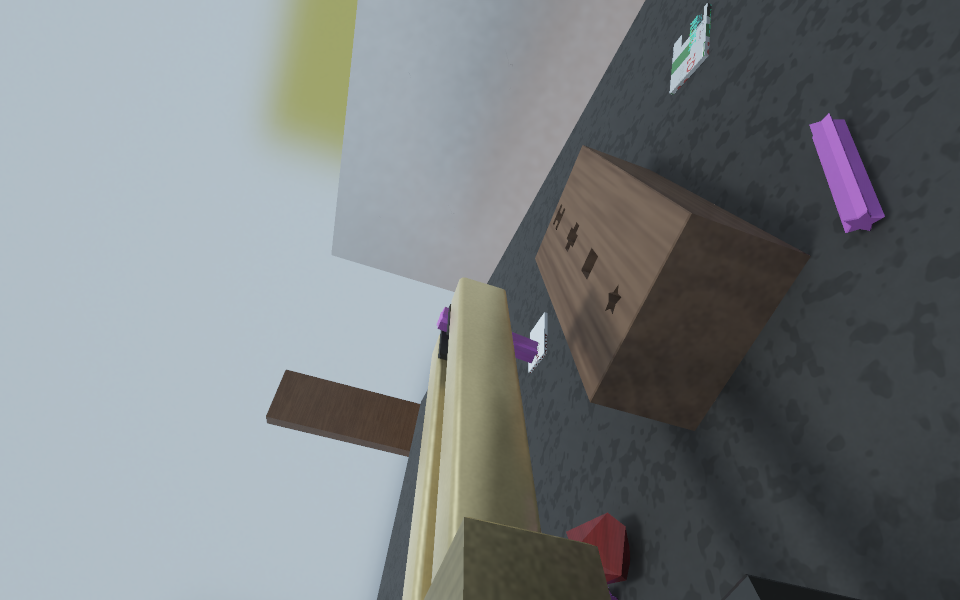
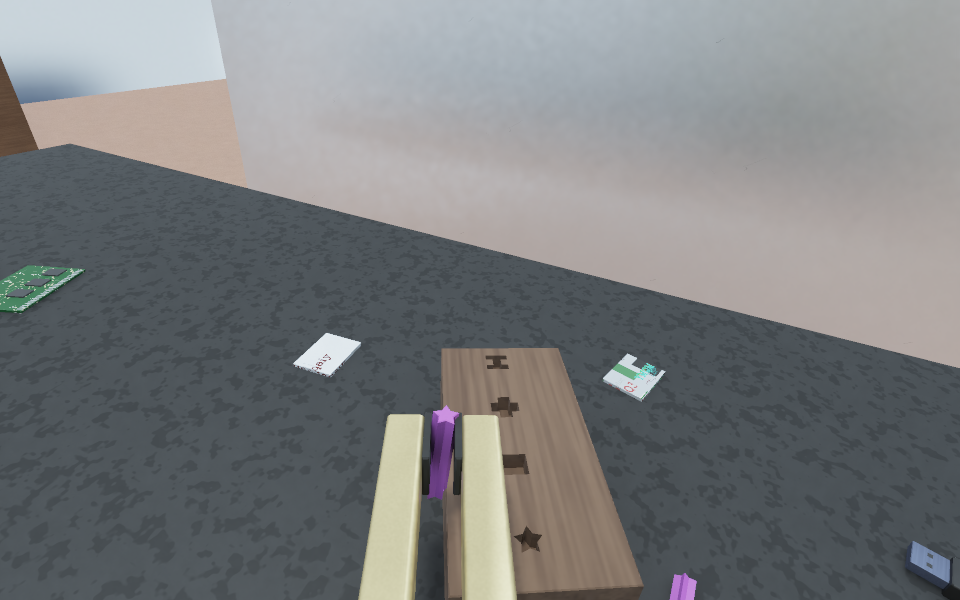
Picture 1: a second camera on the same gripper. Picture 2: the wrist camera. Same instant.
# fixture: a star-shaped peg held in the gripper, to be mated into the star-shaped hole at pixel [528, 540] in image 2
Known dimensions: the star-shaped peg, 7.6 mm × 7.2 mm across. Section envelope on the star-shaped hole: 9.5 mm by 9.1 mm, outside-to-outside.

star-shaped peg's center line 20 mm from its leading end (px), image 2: (441, 448)
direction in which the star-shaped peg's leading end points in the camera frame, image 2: [-0.14, 0.85, 0.51]

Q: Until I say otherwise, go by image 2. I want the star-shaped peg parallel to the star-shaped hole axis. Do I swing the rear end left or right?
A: left

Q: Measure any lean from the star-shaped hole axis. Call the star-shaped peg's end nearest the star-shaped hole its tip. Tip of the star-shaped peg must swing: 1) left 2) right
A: 2
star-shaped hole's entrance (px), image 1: (613, 299)
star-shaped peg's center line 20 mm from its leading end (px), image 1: (479, 332)
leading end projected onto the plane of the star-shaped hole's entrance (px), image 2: (434, 513)
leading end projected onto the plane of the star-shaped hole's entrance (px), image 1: (565, 362)
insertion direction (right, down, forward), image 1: [0.94, 0.29, 0.17]
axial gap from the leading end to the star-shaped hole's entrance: 11.6 mm
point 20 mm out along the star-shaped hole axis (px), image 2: (536, 500)

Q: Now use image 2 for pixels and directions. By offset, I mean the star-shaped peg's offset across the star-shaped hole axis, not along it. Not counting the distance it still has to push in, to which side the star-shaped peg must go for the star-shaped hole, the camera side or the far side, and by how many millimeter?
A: To the camera side, 5.3 mm.

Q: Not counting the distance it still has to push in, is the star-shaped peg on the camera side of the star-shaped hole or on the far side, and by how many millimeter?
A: On the far side, 5.3 mm.
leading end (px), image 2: (434, 491)
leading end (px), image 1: (534, 353)

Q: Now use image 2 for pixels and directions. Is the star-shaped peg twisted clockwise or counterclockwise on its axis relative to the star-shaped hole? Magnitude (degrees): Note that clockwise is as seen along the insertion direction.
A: 2° clockwise
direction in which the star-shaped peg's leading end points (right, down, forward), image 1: [0.91, 0.36, 0.20]
